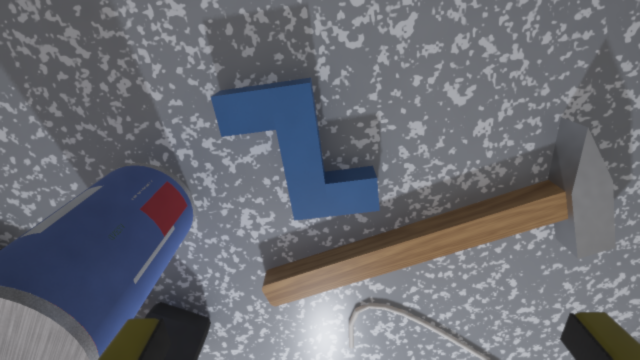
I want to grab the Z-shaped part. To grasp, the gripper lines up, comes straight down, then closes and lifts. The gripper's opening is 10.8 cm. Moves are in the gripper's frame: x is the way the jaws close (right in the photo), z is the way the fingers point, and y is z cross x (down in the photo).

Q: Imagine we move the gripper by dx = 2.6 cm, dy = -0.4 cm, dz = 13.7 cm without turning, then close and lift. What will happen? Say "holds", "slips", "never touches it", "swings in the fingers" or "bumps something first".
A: bumps something first

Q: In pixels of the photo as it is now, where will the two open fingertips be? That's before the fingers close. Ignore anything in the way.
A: (296, 147) and (467, 144)
